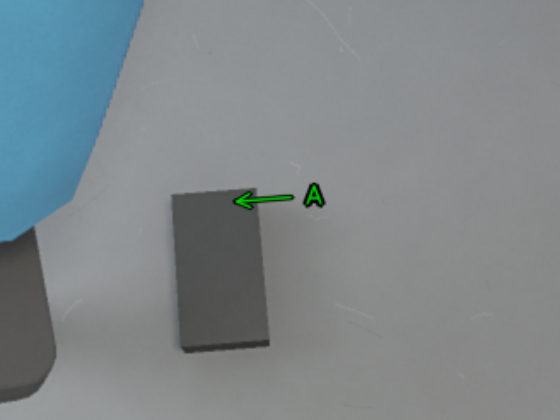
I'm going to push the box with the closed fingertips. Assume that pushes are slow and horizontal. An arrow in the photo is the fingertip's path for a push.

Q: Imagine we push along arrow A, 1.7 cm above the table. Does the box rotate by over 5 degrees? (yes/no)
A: yes
